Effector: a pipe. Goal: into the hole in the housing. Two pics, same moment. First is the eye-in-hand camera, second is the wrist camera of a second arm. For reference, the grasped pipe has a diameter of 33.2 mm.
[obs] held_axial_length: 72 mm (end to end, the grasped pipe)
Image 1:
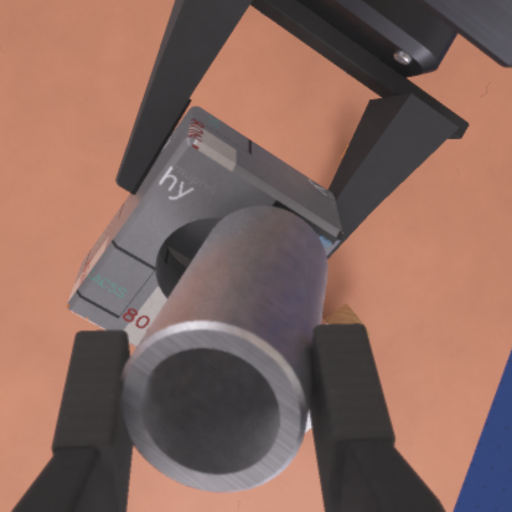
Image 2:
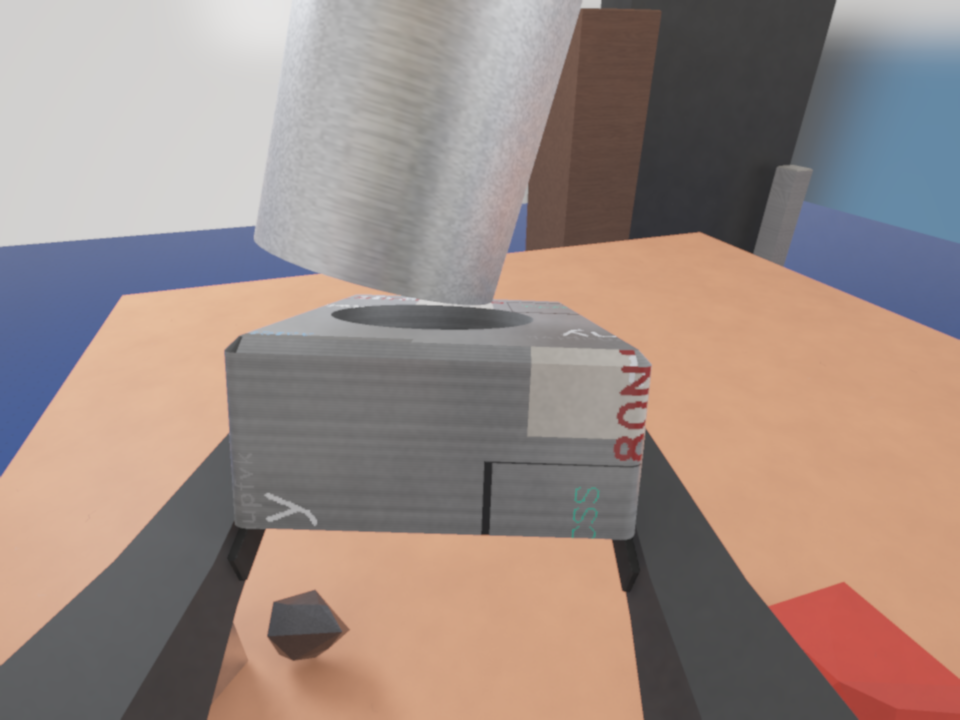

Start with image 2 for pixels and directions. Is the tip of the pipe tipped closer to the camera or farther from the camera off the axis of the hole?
Farther

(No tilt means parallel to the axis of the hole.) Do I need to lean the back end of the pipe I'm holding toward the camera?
No.

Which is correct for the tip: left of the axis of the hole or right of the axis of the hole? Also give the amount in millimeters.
8.2 mm left

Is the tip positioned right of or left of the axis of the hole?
Left

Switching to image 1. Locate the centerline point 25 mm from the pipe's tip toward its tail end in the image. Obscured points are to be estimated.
(249, 304)

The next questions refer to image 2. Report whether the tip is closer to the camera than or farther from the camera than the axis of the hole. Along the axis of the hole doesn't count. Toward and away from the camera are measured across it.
Closer

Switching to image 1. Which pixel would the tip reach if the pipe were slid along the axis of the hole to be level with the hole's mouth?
(263, 250)

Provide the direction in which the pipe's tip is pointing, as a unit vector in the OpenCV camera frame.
[0.18, -0.28, 0.94]

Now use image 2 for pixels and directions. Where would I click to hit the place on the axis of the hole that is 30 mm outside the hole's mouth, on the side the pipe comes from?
(437, 124)

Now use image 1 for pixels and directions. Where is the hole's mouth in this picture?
(216, 271)

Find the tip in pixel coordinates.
(263, 267)

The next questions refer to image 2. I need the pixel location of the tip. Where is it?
(380, 266)

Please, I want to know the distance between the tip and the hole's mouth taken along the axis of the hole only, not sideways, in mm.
8.1

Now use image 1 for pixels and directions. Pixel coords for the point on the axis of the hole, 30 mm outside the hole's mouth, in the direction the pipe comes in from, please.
(211, 339)

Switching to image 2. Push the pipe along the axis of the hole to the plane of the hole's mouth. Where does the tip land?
(380, 323)

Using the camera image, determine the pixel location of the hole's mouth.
(434, 314)

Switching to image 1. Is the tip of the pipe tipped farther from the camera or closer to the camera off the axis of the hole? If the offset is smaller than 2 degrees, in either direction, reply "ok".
Farther
